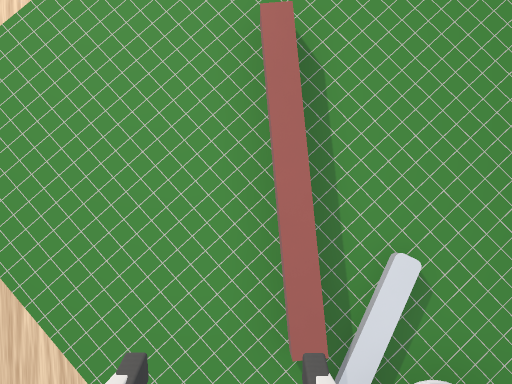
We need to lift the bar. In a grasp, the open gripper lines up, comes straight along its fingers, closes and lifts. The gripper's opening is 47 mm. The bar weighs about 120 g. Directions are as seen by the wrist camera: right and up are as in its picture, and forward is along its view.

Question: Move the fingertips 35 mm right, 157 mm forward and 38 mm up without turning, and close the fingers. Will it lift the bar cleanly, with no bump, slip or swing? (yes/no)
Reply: yes
